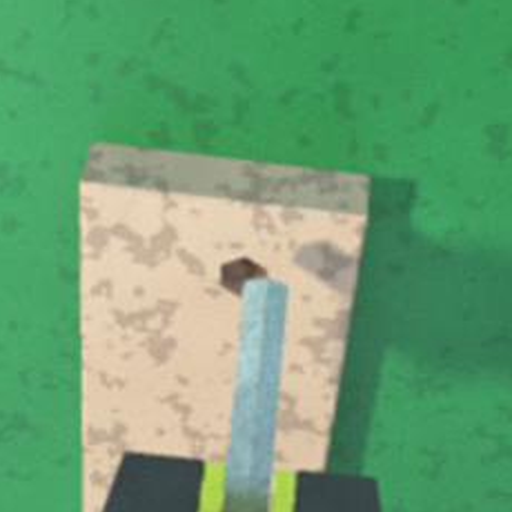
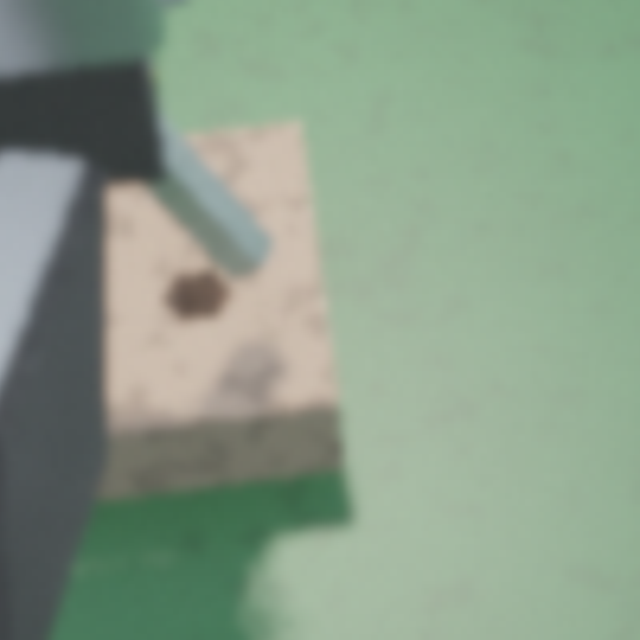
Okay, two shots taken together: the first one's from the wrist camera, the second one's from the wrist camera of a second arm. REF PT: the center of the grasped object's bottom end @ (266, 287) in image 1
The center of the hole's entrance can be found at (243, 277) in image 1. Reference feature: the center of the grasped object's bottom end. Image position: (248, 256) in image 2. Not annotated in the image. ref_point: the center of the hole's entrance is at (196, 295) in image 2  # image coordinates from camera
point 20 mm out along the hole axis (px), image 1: (228, 391)
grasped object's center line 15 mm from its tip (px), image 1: (254, 410)
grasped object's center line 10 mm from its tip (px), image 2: (183, 186)
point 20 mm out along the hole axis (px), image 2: (168, 125)
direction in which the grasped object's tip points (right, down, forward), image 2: [0.40, 0.50, 0.77]
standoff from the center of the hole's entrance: 7.2 mm
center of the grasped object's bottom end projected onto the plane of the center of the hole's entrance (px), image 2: (256, 314)
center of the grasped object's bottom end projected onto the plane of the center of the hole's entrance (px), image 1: (271, 248)

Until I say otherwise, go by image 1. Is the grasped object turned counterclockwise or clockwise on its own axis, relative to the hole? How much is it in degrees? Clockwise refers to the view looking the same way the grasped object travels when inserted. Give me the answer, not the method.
0°

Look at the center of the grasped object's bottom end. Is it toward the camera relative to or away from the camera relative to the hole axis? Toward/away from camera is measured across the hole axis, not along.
toward

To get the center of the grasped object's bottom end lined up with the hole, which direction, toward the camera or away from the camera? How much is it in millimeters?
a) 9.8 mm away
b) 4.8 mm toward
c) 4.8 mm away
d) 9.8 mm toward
c

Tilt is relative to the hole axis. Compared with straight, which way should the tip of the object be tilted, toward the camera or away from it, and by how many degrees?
Away from the camera, 25°

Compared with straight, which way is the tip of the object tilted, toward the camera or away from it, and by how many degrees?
Toward the camera, 25°
